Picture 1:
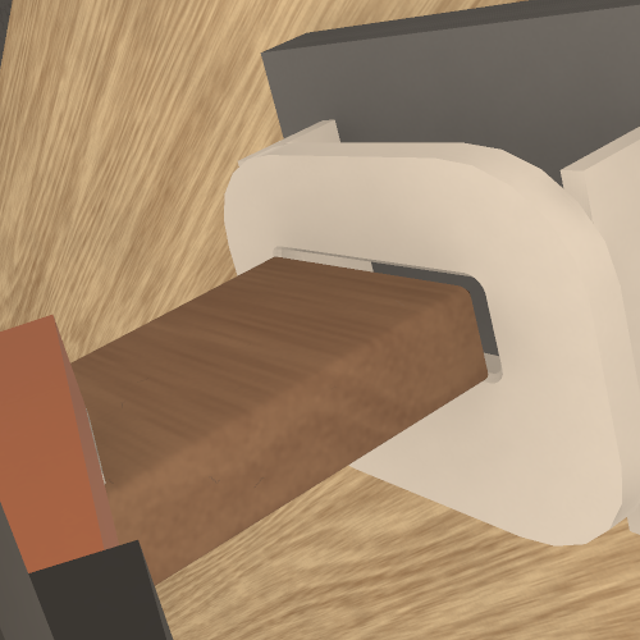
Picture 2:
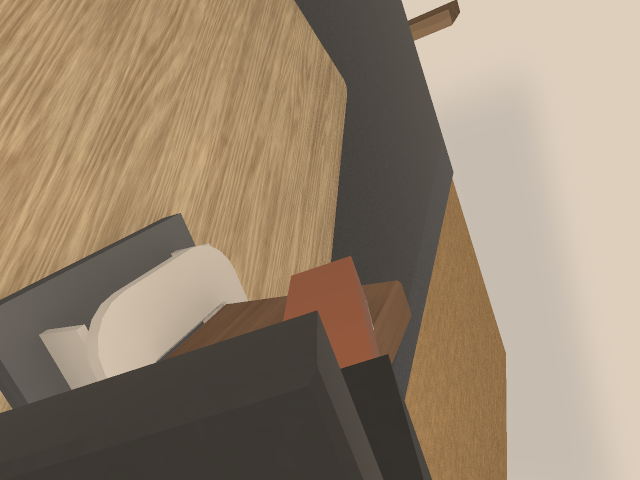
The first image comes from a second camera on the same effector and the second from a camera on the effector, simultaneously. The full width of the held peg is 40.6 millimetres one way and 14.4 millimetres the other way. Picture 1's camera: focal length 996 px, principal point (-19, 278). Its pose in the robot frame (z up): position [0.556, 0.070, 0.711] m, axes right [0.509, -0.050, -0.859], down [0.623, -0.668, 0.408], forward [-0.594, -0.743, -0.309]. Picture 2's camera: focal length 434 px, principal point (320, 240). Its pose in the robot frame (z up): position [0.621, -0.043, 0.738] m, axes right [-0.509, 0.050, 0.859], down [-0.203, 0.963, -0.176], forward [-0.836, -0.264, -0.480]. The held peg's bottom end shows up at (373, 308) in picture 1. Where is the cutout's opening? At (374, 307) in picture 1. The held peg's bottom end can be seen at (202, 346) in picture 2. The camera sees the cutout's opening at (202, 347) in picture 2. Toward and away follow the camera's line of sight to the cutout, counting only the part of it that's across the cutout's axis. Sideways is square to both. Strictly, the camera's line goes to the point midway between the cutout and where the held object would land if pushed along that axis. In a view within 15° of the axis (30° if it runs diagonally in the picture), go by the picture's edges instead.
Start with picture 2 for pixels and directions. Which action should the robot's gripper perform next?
It's lined up and straight, so push it straight in.
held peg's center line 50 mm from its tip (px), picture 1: (107, 459)
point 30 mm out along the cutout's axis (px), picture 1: (221, 394)
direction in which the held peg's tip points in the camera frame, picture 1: [0.86, -0.41, 0.31]
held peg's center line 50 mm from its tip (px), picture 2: (315, 337)
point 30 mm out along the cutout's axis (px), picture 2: (265, 342)
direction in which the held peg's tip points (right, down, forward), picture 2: [-0.86, 0.18, 0.48]
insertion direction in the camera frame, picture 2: [-0.86, 0.18, 0.48]
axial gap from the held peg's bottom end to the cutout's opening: 0.01 cm
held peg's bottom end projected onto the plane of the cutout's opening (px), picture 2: (202, 346)
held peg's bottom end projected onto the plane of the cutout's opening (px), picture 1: (374, 308)
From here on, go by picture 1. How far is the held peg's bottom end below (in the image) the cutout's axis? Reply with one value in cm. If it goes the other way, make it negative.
0.01
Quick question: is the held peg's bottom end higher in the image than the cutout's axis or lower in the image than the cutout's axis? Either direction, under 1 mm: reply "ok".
ok
